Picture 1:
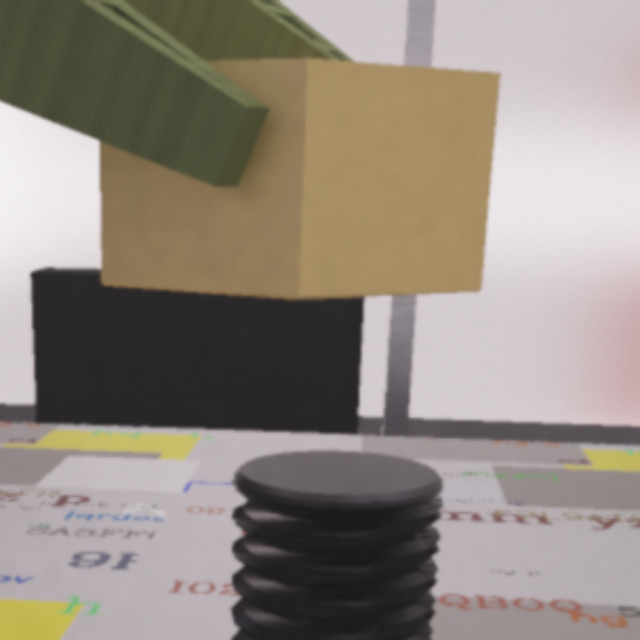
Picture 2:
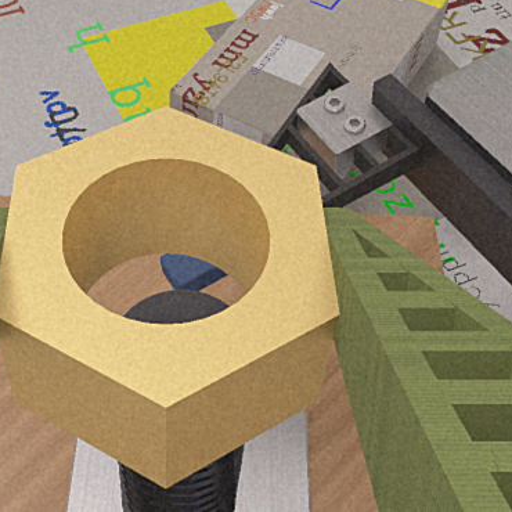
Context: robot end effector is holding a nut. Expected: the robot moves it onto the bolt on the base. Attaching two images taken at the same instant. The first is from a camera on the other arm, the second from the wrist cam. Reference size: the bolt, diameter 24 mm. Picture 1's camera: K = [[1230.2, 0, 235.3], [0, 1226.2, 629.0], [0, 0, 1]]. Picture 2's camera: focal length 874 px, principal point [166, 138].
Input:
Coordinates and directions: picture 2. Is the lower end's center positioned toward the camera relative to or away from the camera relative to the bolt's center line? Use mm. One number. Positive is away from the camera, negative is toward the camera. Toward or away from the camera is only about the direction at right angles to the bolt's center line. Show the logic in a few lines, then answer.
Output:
Picture 2: lower end at [166, 327], bolt at [181, 348]
Picture 1: lower end at [286, 279], bolt at [338, 470]
Let g be the gap along the axis, d the offset away from picture 2's camera, and s the offset to the right in picture 2
s ≈ -2.3 mm
In picture 2 it looks 2.7 mm out along the axis: 0.51 g + 0.86 d + 0.01 s = 2.7
In picture 1 it looks 20.6 mm out along the axis: 0.98 g - 0.09 d - 0.2 s = 20.6
Solving: g = 19.8 mm, d = -8.6 mm
Answer: -8.6
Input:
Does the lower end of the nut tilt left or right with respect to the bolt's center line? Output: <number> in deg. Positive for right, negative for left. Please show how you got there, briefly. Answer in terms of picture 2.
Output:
Lower end at [166, 327]
20 mm back along its center line: [166, 236]
If it were straight, that would be at [165, 237]
The difference has a component of 0.4 px right
At about 8.35 px/mm, that's 0.4 / 8.35 = 0.0 mm
Its top leans asin(0.0 / 20) = 0° that way
Answer: 0
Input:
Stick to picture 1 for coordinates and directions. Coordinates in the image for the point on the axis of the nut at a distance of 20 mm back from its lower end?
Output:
[292, 80]
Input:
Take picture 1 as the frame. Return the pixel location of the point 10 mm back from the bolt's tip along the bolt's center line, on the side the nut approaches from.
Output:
[342, 379]
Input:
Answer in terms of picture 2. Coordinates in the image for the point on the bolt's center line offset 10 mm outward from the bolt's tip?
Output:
[182, 313]
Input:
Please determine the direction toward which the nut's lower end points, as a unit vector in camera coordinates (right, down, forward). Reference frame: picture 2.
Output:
[0.00, 0.70, 0.72]
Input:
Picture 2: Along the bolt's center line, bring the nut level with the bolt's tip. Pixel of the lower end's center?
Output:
[166, 396]
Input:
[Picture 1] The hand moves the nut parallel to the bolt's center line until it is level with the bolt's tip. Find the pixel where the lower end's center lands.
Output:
[281, 457]
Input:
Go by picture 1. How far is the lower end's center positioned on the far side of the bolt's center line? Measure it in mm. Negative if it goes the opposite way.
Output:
5.8
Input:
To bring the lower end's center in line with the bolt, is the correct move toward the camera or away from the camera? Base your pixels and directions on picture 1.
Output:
toward
